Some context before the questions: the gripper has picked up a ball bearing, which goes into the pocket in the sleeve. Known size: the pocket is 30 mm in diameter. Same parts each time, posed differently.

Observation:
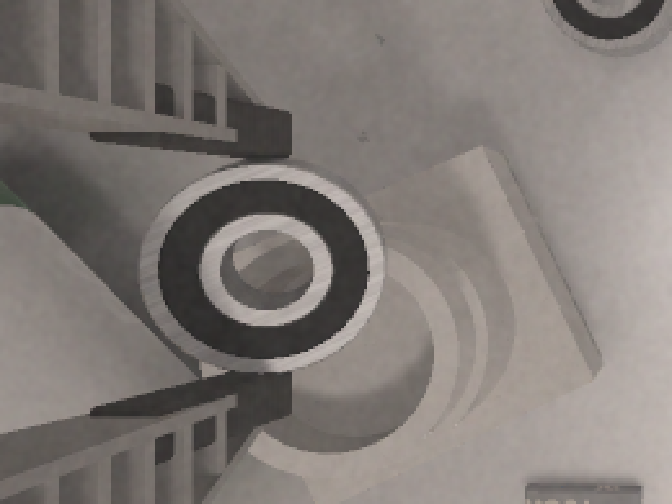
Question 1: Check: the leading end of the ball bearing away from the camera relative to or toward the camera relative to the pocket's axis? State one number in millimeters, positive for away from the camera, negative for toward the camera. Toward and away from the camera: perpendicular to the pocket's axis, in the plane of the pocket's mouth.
+2.5

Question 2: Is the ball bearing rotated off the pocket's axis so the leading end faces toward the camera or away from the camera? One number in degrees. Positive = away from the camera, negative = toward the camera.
+14

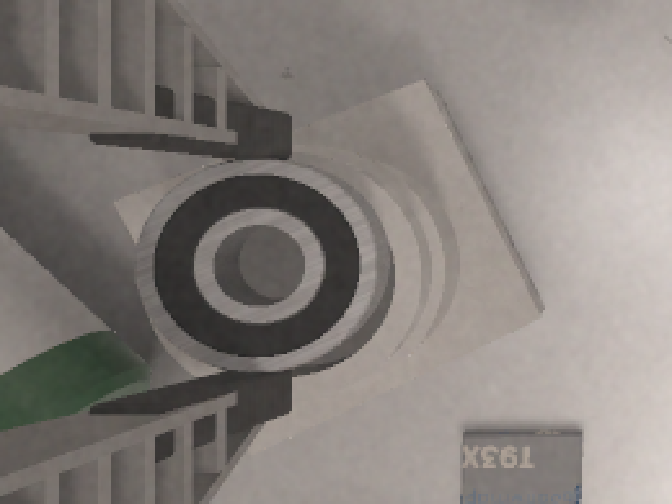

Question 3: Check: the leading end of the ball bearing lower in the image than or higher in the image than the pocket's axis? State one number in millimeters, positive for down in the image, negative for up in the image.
-2.4

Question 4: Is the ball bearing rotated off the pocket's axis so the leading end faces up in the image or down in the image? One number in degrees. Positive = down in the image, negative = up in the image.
-1

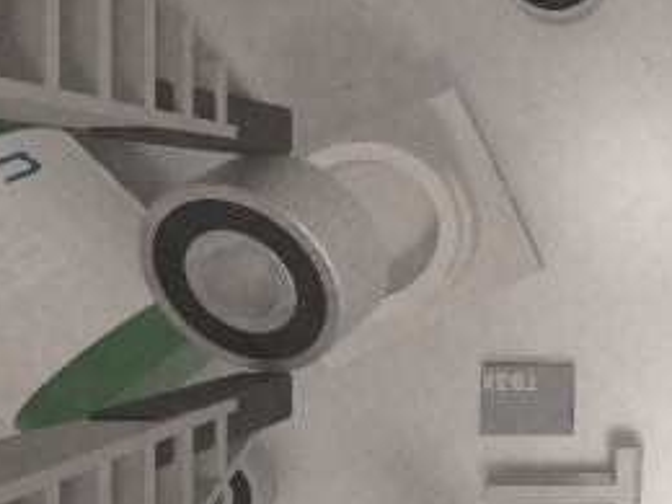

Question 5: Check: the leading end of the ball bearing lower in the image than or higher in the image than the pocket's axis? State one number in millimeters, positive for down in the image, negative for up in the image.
+1.9

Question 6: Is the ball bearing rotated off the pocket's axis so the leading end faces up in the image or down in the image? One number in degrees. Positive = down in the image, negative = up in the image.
-25

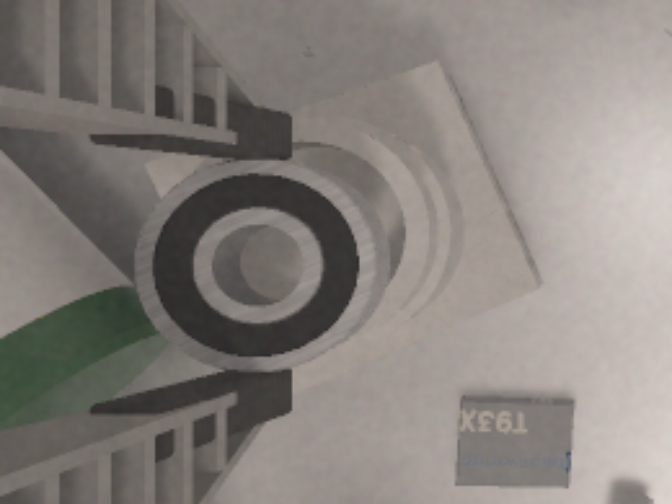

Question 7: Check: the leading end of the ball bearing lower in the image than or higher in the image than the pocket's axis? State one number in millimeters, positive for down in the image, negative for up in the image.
+4.0

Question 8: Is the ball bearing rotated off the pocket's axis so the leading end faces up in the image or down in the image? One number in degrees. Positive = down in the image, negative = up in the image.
0

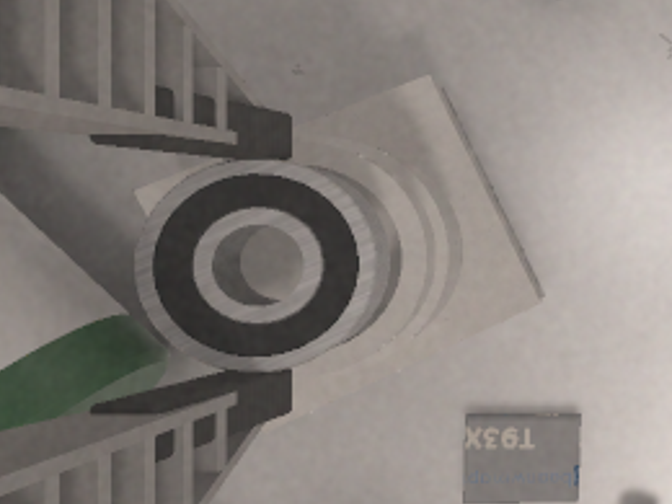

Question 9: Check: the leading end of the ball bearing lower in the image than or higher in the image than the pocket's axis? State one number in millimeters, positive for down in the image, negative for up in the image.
0.0

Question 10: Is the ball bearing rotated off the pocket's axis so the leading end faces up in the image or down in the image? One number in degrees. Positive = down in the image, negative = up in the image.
0

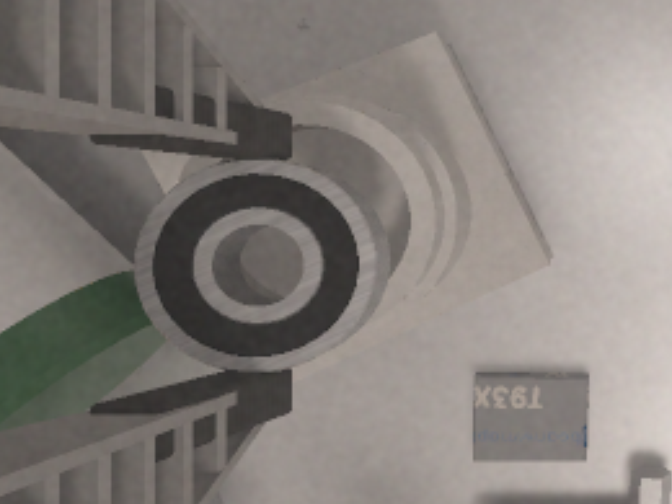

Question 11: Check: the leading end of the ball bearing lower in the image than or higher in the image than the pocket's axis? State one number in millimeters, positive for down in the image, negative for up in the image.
+5.8

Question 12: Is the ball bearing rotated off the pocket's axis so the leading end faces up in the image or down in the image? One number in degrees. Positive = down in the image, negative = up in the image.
+3
